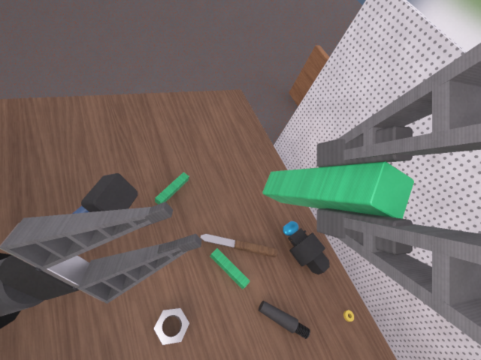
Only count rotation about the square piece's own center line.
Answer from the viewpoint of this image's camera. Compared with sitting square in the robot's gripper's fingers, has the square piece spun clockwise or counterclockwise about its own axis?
Clockwise

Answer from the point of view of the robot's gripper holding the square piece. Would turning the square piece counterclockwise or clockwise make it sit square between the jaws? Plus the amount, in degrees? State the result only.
Counterclockwise, 24 degrees
